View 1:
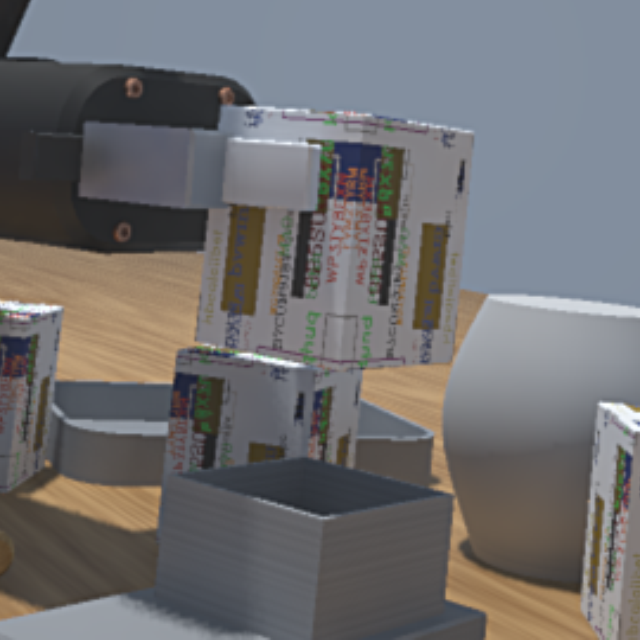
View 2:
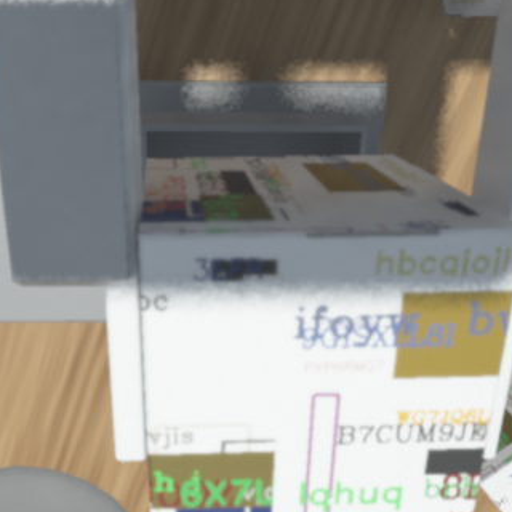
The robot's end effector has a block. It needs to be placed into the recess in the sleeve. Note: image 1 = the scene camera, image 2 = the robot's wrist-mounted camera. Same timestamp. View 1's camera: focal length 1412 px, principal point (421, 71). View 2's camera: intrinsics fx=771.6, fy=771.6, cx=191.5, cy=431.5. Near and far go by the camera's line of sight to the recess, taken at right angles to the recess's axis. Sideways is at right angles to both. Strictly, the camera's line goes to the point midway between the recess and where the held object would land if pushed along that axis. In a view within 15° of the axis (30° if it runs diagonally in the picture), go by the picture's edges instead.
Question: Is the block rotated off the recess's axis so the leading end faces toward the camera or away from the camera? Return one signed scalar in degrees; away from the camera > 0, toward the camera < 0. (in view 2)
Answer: 0.0
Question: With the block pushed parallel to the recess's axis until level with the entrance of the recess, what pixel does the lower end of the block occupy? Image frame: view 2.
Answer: (250, 238)
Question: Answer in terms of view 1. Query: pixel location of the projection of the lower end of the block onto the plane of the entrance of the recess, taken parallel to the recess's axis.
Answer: (311, 484)
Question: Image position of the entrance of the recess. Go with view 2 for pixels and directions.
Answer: (250, 240)
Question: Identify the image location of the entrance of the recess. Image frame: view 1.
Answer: (313, 484)
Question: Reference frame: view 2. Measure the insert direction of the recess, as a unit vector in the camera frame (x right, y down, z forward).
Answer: [-0.04, -0.47, 0.88]
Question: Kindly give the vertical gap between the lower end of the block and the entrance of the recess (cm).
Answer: 3.1
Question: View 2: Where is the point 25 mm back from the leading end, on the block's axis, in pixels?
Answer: (285, 323)
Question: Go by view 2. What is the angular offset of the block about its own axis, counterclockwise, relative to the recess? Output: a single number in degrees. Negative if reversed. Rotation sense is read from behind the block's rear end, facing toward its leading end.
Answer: 1.0
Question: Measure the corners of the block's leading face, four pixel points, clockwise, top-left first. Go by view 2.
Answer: (146, 158), (395, 154), (370, 381), (154, 386)
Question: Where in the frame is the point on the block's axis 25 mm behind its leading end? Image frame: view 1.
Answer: (336, 248)
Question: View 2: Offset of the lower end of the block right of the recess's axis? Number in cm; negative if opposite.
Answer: 0.0
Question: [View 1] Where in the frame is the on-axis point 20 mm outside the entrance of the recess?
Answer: (321, 399)
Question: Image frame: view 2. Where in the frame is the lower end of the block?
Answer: (266, 277)
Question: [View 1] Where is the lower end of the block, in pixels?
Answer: (325, 353)
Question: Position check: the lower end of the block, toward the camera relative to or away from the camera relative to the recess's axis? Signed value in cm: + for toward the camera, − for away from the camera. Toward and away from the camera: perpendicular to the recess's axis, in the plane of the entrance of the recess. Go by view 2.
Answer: 0.0
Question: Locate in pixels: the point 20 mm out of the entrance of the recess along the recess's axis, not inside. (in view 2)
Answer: (260, 264)
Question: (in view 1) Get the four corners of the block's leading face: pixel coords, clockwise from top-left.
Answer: (194, 342), (314, 338), (452, 363), (338, 371)
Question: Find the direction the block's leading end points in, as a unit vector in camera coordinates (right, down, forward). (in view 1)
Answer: [-0.10, 0.99, -0.09]
